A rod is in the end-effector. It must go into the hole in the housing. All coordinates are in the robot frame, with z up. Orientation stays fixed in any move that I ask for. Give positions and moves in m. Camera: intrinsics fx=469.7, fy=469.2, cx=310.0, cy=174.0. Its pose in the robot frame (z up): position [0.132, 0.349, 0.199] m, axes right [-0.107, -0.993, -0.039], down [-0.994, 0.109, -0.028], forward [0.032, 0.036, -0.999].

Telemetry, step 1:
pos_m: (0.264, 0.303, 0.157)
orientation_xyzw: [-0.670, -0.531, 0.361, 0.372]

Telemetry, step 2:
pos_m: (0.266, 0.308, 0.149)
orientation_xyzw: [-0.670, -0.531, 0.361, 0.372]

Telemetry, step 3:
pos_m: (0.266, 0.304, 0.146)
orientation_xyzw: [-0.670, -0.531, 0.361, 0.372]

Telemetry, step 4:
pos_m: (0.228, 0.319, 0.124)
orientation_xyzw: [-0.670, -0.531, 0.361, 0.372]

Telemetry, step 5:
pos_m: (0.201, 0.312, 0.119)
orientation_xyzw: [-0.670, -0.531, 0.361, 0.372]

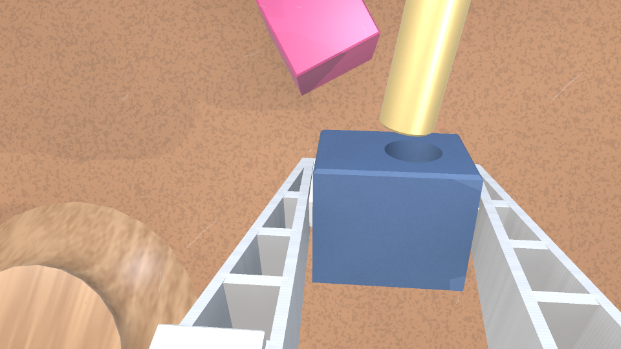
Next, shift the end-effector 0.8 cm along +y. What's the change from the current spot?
(0.000, 0.008, 0.000)

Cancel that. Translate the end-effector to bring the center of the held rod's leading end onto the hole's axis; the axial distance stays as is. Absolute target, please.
(0.202, 0.309, 0.116)

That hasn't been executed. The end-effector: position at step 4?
(0.228, 0.319, 0.124)

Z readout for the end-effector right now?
0.119
